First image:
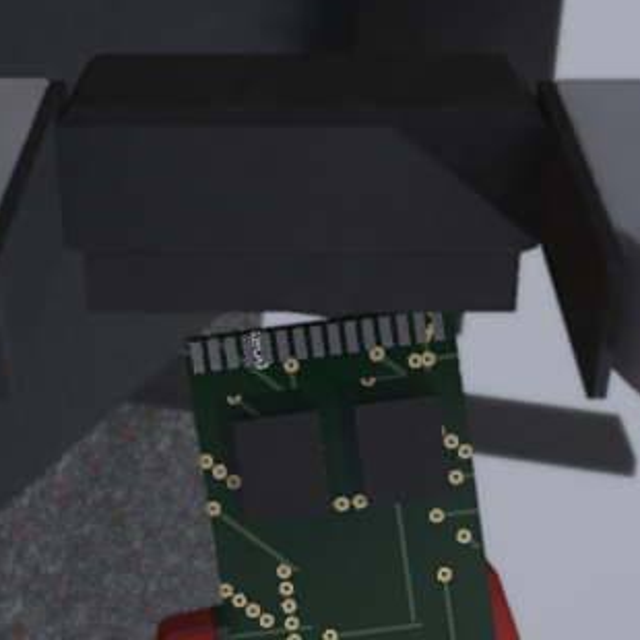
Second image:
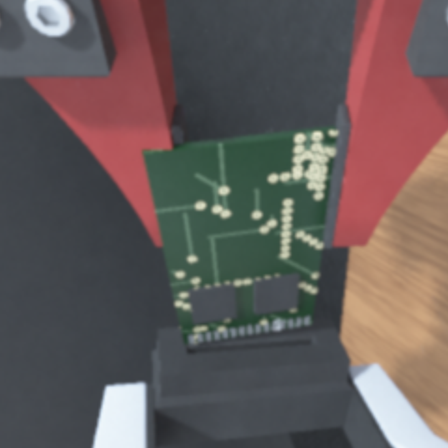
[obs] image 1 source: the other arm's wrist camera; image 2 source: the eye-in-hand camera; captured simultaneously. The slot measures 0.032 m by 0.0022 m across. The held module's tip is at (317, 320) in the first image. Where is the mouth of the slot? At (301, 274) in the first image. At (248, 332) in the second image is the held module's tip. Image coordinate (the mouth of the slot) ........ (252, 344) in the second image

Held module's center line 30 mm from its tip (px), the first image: (352, 568)
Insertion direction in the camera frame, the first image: [0.00, -0.92, -0.39]
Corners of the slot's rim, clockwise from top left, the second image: (188, 345), (312, 337), (314, 342), (189, 351)
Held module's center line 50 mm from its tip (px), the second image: (242, 180)
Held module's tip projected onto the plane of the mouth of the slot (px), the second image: (246, 348)
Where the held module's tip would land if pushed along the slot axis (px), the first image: (317, 280)
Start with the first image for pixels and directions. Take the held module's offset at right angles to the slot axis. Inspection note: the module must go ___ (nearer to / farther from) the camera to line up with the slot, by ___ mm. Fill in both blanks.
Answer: Farther from, 1.4 mm
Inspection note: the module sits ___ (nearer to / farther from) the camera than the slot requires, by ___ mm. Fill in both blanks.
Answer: Nearer to, 1.4 mm
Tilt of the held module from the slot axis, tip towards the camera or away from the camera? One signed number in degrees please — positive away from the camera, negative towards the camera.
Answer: 18
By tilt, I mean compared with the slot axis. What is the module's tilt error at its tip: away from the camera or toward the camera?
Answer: The tip is off by 18° away from the camera.
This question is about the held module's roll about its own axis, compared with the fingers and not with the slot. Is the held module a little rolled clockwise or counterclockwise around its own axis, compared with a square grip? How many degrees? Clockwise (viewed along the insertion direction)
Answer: Counterclockwise, 10°
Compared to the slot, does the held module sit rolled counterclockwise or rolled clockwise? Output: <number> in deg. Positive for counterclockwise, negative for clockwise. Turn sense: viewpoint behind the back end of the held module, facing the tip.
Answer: 0
